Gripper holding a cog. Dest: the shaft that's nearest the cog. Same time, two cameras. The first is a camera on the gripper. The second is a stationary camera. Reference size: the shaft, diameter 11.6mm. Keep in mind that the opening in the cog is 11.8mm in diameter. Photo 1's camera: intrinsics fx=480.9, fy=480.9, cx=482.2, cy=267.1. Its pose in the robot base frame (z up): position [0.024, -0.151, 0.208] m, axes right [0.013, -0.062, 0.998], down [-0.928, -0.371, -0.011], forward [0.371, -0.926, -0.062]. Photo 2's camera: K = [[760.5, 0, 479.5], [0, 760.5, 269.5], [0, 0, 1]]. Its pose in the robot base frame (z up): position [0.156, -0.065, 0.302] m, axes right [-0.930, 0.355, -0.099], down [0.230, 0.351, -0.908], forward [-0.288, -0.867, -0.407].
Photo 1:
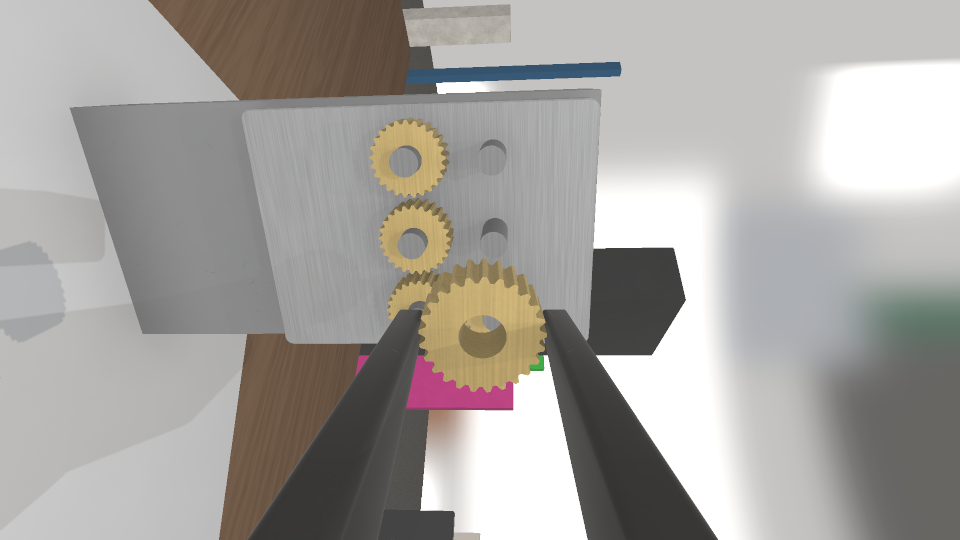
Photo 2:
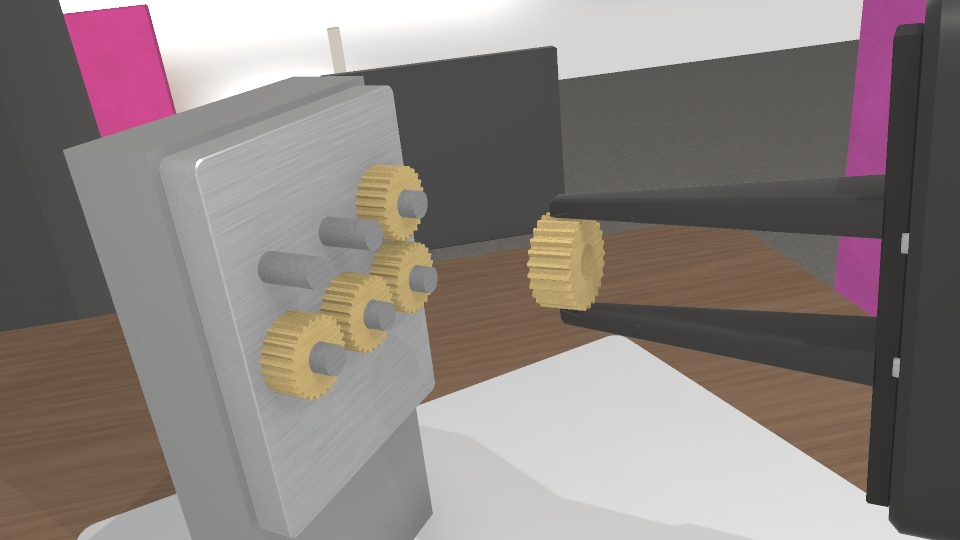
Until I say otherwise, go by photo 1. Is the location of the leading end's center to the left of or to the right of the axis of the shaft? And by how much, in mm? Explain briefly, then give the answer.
Leading end at [482, 313], shaft at [493, 245]
Gap along the axis ≈ 72.3 mm
Pushed straight on, it lands at [492, 234]
Its miss has a component of 2.6 px to the left
Scale that way ≈ 2.42 px/mm
Offset = 2.6 / 2.42 = 1.1 mm
Answer: Left, 1.1 mm

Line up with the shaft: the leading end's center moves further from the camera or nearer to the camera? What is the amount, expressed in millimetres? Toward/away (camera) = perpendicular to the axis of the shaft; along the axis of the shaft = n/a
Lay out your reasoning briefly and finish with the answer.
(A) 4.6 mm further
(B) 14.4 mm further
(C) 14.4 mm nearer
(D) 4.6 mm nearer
Photo 1: leading end at [482, 313], shaft at [493, 245]
Photo 2: leading end at [547, 259], shaft at [374, 235]
Let g be the gap along the axis, d the offset away from photo 1's camera, and s the offset to the right in photo 1
s ≈ -1.1 mm
In photo 1 it looks 18.7 mm out along the axis: 0.32 g + 0.95 d + 0.01 s = 18.7
In photo 2 it looks 57.6 mm out along the axis: 0.83 g + 0.54 d - 0.17 s = 57.6
Solving: g = 72.2 mm, d = -4.6 mm
Answer: A

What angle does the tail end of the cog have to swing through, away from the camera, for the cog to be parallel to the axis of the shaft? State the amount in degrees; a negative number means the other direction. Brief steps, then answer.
Leading end at [482, 313]
10 mm back along its center line: [482, 329]
If it were straight, that would be at [480, 330]
The difference has a component of 1.4 px nearer to the camera
At about 3.5 px/mm, that's 1.4 / 3.5 = 0.4 mm
Its tail end leans asin(0.4 / 10) = 2° that way, so its leading end points further from the camera
Answer: 2
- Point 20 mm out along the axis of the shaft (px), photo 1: [491, 261]
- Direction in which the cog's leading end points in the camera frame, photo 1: [0.00, -0.33, 0.95]
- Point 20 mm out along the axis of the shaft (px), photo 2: [419, 240]
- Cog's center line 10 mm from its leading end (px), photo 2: [575, 261]
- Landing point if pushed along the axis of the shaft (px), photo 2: [367, 241]

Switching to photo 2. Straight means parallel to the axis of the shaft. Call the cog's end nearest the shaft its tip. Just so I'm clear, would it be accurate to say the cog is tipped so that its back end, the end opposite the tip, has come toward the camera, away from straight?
Yes

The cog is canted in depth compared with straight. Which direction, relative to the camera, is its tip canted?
Away from the camera
